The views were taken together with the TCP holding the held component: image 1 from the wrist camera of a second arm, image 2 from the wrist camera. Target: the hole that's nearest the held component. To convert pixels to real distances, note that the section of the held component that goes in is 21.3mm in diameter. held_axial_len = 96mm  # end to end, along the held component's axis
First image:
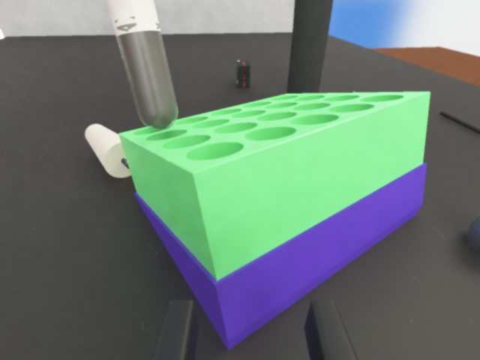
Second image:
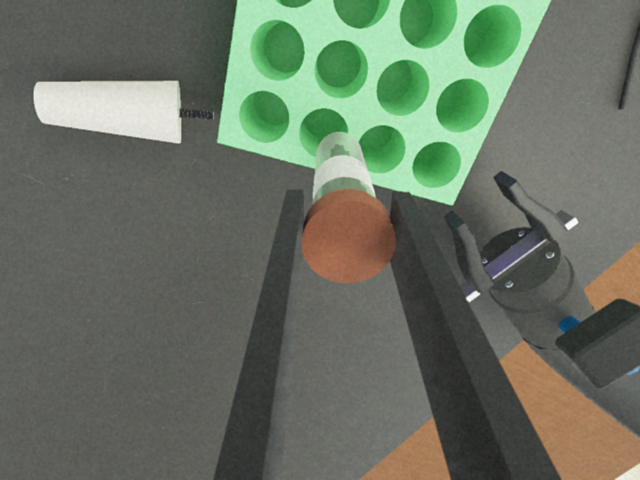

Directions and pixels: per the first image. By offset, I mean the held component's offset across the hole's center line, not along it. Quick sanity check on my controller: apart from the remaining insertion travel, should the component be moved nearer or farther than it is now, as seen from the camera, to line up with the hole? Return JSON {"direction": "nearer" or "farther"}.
{"direction": "farther"}

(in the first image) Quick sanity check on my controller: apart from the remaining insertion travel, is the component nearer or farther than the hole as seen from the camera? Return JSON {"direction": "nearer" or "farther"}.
{"direction": "nearer"}

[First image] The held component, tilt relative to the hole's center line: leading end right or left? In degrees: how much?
0°

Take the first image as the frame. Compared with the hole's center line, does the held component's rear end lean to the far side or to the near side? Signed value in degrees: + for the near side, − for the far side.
0

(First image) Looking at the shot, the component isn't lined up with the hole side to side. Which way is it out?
Left

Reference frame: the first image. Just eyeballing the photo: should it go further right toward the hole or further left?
It should go further right.

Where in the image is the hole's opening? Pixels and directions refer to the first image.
[166, 134]

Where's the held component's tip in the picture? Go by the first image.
[162, 129]

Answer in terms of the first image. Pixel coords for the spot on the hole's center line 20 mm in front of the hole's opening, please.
[158, 100]

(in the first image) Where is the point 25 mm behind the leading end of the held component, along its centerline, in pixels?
[151, 82]

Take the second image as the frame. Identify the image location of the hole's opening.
[323, 134]

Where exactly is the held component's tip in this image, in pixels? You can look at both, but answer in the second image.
[338, 149]

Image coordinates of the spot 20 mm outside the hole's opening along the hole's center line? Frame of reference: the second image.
[323, 144]

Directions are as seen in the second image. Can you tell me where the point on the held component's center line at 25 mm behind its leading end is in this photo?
[340, 164]

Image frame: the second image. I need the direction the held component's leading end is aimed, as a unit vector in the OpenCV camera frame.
[0.02, -0.48, 0.88]

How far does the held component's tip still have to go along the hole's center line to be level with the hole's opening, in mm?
5 mm

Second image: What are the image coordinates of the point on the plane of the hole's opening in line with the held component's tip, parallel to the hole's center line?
[338, 146]

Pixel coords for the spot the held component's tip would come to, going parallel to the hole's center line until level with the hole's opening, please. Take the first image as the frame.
[165, 138]
